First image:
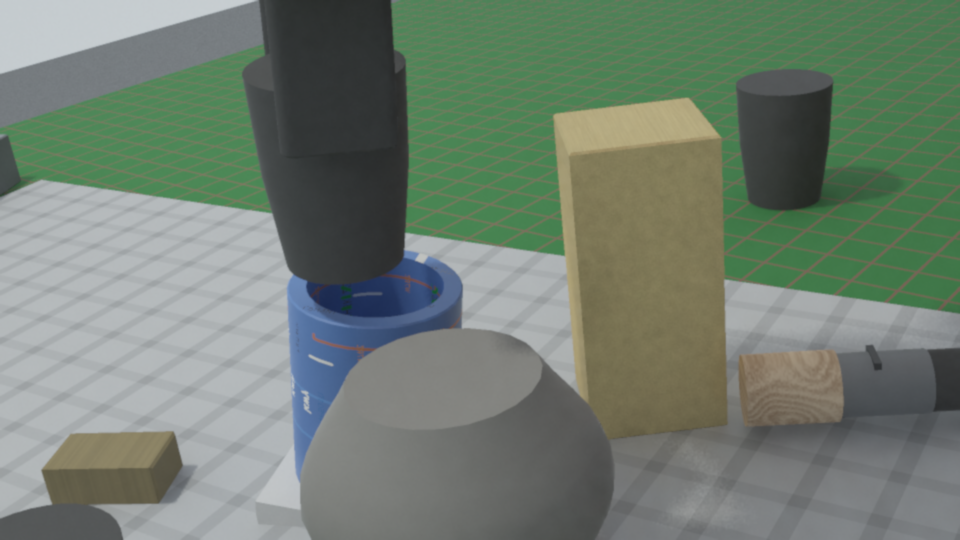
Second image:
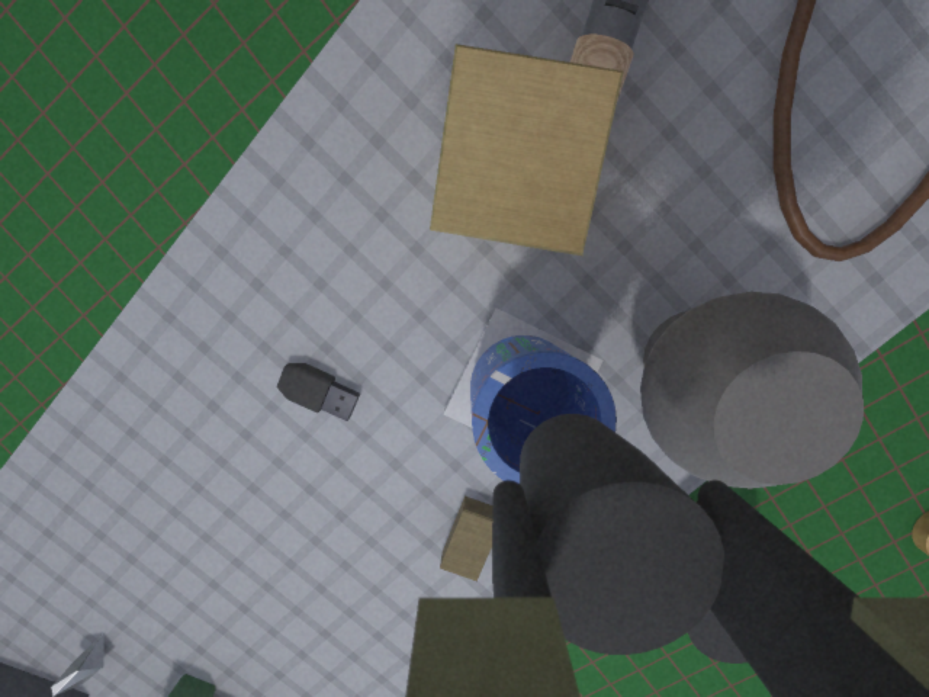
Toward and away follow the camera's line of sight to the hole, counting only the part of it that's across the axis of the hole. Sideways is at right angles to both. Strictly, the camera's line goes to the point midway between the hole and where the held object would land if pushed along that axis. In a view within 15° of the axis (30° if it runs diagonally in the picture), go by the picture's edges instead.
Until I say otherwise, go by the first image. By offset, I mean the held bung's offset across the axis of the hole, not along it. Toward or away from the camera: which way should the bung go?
Away from the camera

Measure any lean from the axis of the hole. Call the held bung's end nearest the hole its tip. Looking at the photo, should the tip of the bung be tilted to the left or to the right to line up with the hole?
To the left.

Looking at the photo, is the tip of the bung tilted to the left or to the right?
To the right.

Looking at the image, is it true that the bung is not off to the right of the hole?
Yes
